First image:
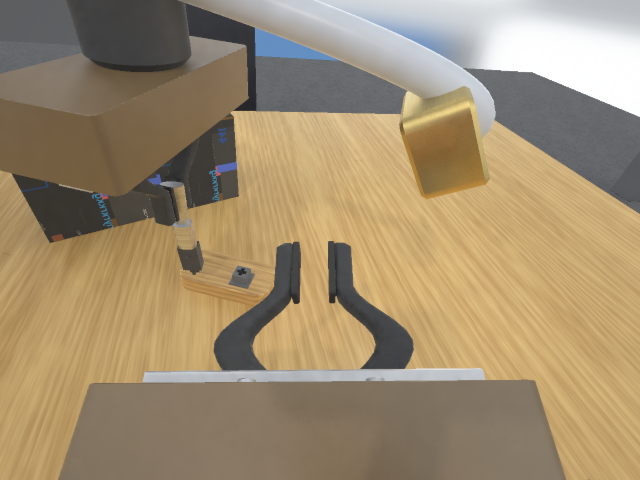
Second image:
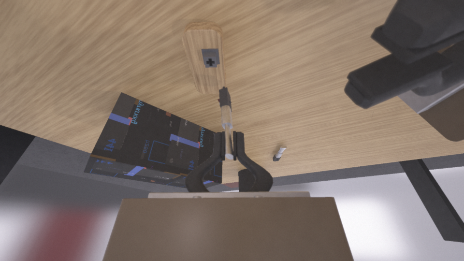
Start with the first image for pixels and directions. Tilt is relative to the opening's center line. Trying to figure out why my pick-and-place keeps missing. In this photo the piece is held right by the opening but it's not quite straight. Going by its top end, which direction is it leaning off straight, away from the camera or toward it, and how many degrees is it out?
Toward the camera, 3.7°
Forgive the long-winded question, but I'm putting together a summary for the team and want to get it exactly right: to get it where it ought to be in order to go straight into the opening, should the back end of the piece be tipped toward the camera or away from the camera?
Away
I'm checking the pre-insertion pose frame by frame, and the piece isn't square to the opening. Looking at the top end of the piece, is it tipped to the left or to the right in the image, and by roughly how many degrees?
To the left, about 2.1°
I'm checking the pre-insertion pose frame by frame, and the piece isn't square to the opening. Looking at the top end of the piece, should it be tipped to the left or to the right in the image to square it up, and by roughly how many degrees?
To the right, about 2.1°
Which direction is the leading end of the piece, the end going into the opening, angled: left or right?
right
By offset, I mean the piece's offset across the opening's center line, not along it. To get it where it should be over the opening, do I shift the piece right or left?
right
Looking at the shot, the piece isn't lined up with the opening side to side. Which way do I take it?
Right
